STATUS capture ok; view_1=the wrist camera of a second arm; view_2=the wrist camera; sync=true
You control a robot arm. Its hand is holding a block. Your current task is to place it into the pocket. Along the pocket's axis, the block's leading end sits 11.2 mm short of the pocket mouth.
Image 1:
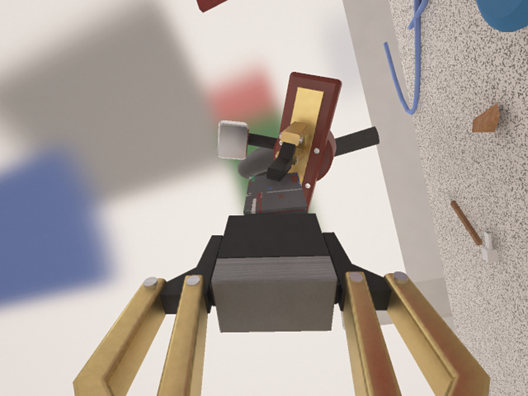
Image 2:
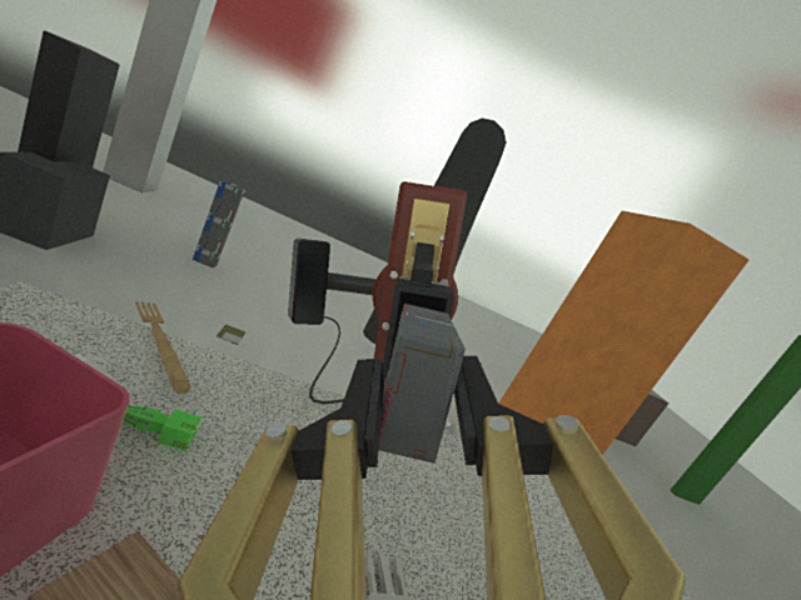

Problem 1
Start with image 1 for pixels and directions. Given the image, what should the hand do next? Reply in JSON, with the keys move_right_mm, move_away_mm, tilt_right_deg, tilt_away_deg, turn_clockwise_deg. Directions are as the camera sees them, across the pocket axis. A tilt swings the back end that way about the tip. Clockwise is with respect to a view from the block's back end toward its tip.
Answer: {"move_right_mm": -2.4, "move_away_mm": -0.2, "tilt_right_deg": 0, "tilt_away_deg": -1, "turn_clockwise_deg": -4}

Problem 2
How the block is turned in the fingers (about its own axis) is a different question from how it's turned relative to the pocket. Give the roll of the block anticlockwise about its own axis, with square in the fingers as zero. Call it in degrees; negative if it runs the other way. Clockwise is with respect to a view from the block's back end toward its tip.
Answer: -16
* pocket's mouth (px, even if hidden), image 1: (272, 236)
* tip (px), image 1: (276, 224)
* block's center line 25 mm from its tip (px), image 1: (275, 203)
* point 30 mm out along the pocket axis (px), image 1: (271, 207)
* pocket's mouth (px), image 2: (417, 336)
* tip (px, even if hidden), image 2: (416, 348)
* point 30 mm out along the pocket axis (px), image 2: (416, 355)
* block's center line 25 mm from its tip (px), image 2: (416, 367)
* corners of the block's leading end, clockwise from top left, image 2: (406, 306), (445, 315), (426, 389), (388, 381)
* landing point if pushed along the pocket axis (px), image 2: (416, 341)
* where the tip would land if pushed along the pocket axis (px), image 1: (277, 236)

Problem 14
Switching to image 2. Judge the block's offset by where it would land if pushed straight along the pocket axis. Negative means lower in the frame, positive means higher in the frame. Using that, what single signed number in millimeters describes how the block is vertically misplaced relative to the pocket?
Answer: -2.4 mm

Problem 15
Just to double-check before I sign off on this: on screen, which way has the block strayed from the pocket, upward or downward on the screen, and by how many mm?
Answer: Downward, 2.4 mm
